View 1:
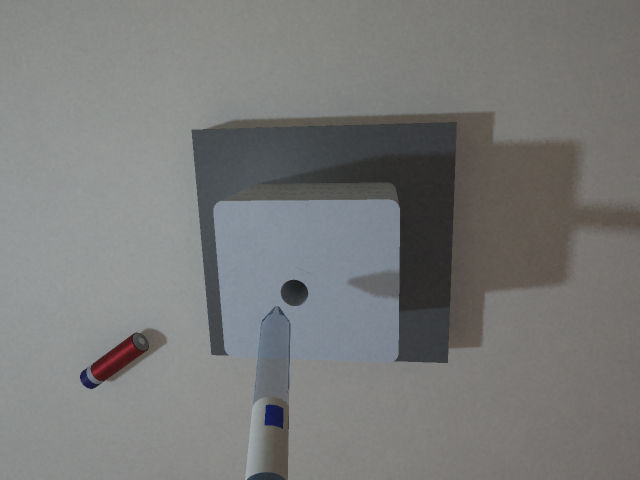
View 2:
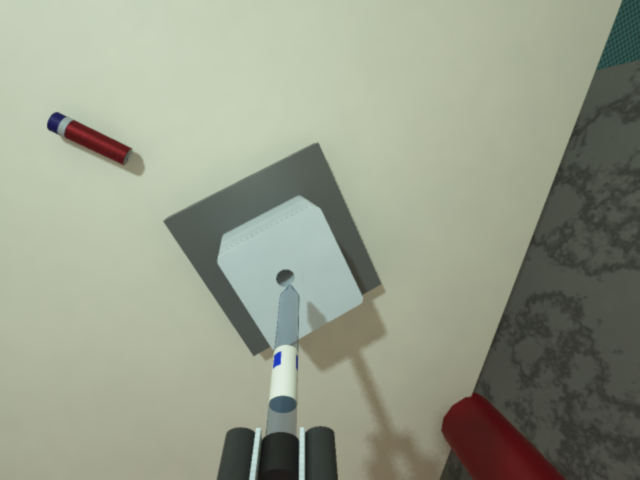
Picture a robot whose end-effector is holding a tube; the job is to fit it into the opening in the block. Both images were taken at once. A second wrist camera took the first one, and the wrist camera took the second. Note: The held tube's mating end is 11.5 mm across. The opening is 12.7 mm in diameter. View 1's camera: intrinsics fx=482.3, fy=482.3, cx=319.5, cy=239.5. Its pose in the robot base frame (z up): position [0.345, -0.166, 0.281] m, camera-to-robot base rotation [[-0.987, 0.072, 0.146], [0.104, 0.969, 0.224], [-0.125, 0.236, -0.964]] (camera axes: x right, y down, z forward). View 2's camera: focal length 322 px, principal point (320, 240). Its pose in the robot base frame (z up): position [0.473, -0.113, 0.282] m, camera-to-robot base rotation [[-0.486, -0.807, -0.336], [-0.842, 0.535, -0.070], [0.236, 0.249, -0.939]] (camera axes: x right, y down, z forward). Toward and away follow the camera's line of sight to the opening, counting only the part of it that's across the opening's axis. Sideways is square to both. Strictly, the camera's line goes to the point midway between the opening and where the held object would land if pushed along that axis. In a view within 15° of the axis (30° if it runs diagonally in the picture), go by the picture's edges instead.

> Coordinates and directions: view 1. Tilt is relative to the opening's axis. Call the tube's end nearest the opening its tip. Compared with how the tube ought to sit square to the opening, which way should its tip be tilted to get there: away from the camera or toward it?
Away from the camera
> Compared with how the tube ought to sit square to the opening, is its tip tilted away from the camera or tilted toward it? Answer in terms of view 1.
Toward it
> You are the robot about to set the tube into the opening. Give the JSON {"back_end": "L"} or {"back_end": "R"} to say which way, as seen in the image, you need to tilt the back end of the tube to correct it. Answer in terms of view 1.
{"back_end": "L"}
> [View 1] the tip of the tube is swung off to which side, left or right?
left
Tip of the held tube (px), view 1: (276, 308)
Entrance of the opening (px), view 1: (294, 293)
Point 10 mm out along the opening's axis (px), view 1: (290, 300)
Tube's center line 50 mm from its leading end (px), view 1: (270, 407)
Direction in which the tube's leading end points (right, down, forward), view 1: [-0.04, -0.50, 0.87]
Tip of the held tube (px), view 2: (290, 286)
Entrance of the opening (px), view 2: (285, 278)
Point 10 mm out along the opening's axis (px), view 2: (287, 283)
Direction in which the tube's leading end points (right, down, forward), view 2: [-0.04, -0.50, 0.87]
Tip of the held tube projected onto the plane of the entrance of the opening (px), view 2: (285, 273)
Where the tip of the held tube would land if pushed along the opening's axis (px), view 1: (287, 289)
